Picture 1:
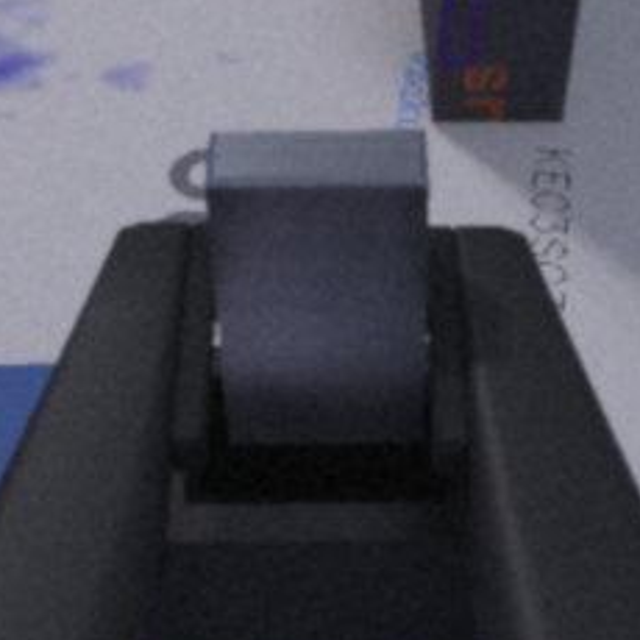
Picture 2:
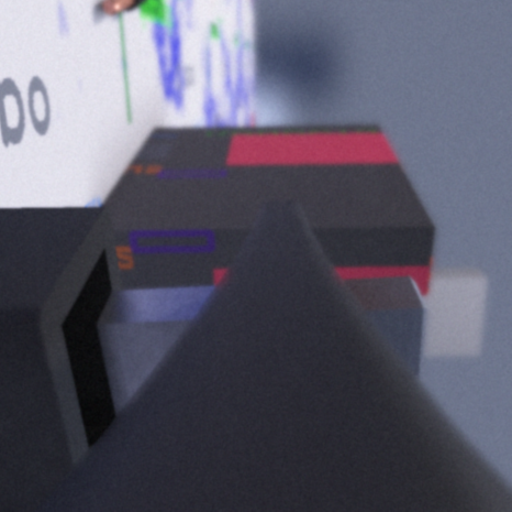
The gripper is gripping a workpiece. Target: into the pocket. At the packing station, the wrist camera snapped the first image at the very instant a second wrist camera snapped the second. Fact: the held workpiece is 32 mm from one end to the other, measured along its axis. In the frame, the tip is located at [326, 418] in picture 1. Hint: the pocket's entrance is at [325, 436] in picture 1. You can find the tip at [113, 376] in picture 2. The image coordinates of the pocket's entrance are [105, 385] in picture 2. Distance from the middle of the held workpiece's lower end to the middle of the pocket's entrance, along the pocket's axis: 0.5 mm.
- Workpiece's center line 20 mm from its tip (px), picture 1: [321, 264]
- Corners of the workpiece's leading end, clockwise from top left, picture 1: [239, 396], [413, 395], [415, 441], [236, 442]
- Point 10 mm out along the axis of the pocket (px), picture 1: [326, 364]
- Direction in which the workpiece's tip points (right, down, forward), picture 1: [0.03, 0.79, 0.62]
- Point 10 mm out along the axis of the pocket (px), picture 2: [201, 384]
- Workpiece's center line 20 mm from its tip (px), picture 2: [301, 366]
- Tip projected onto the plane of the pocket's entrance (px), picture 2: [109, 376]
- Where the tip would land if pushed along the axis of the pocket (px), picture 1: [326, 421]

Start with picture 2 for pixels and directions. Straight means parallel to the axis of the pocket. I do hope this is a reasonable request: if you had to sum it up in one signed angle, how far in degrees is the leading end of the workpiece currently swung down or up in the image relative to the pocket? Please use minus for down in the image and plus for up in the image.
-2°

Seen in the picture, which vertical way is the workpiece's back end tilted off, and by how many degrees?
Up, 2°

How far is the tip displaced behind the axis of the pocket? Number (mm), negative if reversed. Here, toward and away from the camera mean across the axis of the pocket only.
1.2

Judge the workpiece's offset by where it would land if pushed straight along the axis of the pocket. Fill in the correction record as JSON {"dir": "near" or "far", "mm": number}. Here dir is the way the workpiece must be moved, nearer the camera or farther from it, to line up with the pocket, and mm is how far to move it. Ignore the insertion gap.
{"dir": "near", "mm": 1.2}

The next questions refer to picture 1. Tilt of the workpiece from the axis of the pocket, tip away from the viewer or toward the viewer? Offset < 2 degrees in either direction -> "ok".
ok
